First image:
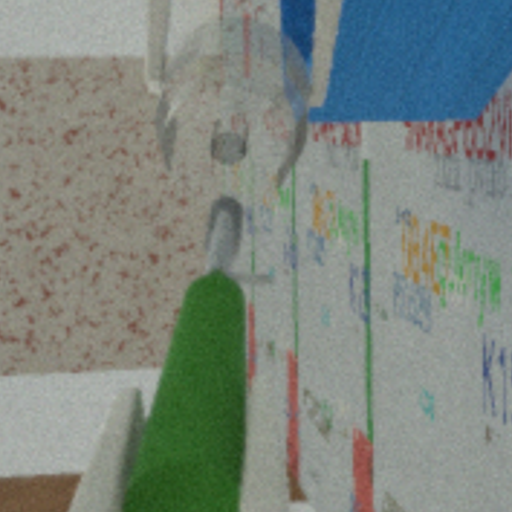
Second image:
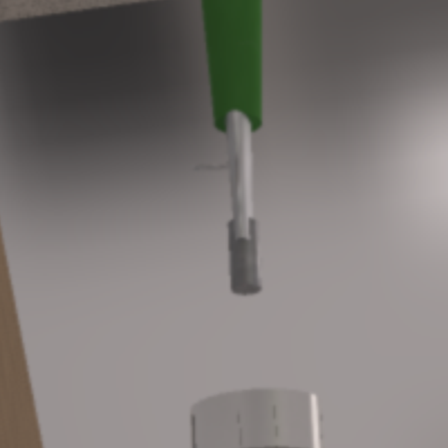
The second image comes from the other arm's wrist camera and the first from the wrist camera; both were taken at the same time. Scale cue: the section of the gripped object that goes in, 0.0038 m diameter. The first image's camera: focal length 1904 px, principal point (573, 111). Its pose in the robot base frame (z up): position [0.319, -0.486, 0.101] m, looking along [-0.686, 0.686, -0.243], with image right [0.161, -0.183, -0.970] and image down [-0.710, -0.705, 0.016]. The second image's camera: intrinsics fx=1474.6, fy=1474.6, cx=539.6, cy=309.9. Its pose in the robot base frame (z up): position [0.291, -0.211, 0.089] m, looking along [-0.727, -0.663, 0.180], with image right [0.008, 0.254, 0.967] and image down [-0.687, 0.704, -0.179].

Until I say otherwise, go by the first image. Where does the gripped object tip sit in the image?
(226, 211)
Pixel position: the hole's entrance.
(228, 148)
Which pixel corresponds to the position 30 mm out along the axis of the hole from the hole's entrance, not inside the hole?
(213, 253)
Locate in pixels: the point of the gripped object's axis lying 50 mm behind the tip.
(196, 439)
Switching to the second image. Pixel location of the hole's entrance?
(256, 407)
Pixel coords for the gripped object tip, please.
(246, 290)
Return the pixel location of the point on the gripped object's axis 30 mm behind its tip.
(235, 73)
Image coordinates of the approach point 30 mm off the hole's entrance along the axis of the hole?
(244, 177)
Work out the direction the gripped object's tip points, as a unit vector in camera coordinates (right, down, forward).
[0.11, 0.94, -0.32]
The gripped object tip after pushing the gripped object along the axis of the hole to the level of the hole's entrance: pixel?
(252, 410)
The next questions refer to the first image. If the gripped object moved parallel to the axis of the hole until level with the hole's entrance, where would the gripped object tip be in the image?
(233, 160)
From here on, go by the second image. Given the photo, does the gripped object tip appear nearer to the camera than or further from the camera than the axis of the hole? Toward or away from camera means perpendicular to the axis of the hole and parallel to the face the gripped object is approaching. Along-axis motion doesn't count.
further
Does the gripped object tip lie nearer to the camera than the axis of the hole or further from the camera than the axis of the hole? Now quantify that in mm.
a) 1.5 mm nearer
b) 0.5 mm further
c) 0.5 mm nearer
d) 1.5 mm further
d
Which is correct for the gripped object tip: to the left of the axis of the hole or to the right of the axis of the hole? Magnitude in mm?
left, 0.5 mm
